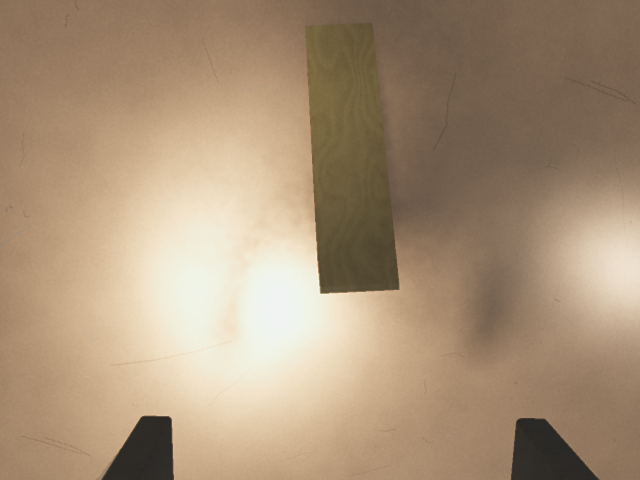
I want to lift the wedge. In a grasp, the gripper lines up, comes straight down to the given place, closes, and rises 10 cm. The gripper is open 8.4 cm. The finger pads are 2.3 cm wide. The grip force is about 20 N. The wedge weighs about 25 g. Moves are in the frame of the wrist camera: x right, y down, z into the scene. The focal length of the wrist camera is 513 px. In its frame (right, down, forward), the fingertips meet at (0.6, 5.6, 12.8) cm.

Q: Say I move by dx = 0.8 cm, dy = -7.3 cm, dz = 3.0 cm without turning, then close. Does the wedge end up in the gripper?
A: Yes.

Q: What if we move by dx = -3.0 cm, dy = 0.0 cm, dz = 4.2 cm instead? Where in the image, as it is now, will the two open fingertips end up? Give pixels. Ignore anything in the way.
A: (119, 407) and (374, 409)
